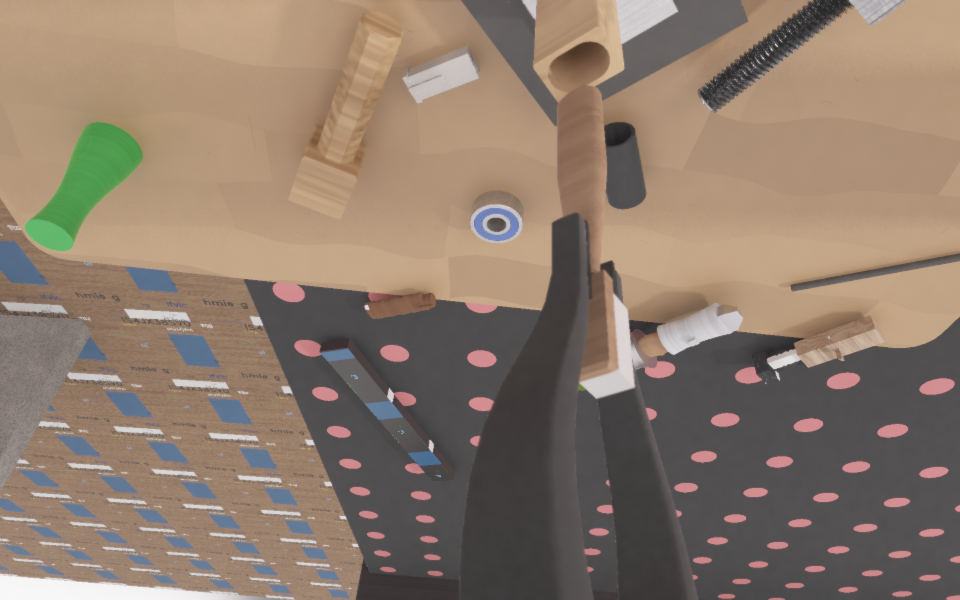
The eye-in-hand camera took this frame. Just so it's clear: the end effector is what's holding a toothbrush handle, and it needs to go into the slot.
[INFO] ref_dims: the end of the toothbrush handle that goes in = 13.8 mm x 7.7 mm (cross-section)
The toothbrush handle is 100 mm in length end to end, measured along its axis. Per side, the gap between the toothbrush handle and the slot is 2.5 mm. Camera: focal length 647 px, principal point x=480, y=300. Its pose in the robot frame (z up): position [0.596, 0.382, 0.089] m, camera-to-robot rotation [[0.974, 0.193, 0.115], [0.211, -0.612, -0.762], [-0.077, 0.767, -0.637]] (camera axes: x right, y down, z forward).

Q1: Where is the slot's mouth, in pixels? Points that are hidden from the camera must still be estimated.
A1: x=578, y=67
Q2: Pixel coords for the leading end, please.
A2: x=578, y=94
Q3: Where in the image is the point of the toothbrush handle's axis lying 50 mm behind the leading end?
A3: x=583, y=207
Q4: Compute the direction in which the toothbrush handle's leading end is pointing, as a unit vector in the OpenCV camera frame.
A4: [0.08, -0.77, 0.64]
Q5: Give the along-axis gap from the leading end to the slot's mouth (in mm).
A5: 0.8 mm
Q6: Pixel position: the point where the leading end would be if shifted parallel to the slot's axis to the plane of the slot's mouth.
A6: x=578, y=93
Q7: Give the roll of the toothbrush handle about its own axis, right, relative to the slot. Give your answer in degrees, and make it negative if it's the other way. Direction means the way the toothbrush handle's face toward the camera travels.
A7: 0.0
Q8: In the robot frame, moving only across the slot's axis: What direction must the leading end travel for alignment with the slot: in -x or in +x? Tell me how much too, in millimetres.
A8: -x, 2.8 mm
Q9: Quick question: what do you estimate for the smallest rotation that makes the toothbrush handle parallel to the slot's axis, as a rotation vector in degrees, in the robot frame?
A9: [0, 0, 0]
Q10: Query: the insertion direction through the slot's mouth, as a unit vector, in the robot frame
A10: [0.00, 0.00, -1.00]
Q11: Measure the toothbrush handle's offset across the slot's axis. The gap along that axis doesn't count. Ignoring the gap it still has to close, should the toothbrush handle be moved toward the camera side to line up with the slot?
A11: Yes
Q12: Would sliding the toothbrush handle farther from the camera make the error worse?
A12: Yes
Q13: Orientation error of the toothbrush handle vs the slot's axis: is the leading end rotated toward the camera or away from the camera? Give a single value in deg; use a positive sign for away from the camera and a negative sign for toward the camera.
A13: 0.1
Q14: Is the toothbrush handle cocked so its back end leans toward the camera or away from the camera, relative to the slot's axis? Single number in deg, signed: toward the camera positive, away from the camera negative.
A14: 0.1
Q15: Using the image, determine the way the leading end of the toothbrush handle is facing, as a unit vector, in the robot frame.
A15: [0.00, 0.00, -1.00]
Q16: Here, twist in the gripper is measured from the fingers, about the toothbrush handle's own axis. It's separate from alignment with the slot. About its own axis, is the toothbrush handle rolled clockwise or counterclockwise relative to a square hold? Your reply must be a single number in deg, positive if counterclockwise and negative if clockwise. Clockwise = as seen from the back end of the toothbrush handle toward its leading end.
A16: 4.8
